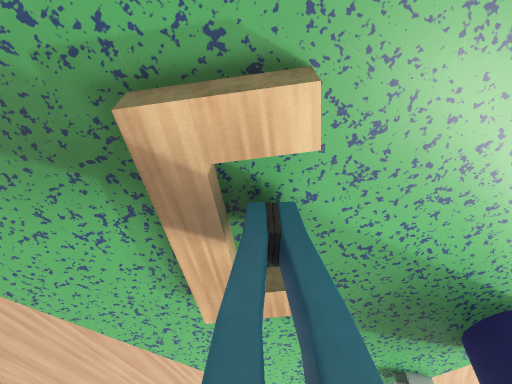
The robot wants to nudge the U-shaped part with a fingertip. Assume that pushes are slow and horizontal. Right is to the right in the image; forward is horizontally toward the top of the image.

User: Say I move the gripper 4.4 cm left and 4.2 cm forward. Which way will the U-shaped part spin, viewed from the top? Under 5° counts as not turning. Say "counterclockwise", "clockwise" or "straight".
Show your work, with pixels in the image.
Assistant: The push goes from (270, 220) to (151, 135).
In the image, it goes mostly left.
The center of mass is at (228, 229).
The push's line passes above the center of mass.
Pushing left, above the center of mass, turns it counterclockwise.
Answer: counterclockwise
